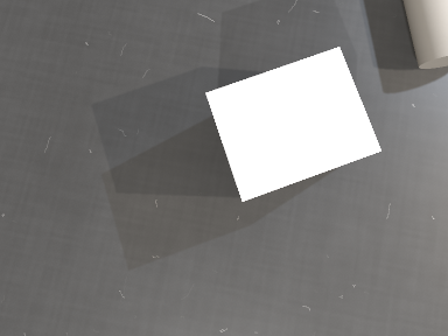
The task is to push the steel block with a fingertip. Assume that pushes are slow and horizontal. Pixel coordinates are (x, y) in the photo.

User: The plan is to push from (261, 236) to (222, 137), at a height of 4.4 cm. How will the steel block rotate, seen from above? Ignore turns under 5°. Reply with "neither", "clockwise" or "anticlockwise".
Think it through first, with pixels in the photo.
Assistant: In the photo, it goes mostly up.
The center of mass is at (287, 129).
The push's line passes left of the center of mass.
Pushing up, left of the center of mass, turns it clockwise.
Answer: clockwise
